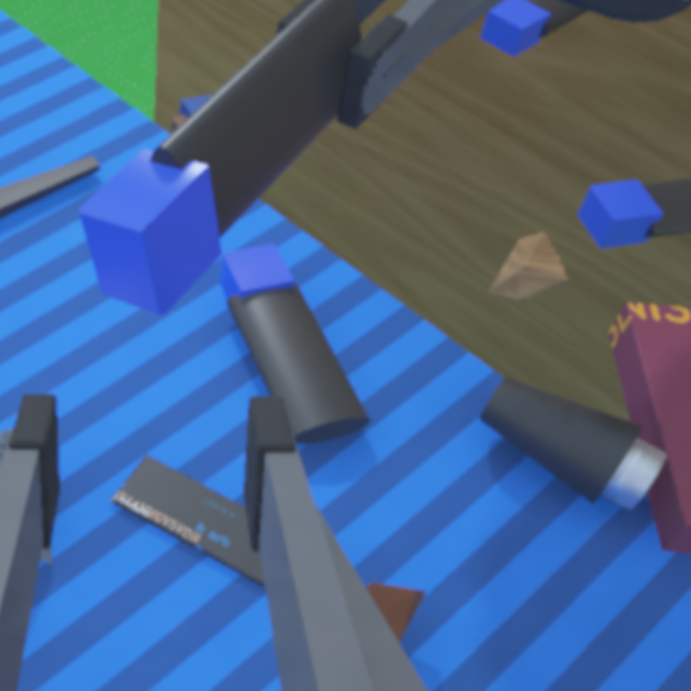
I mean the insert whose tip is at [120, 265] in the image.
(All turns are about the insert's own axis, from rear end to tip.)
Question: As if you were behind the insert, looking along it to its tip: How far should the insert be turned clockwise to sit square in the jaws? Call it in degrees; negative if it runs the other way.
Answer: -13
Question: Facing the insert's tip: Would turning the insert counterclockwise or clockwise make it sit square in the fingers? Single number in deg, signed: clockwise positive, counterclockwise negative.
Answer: 13
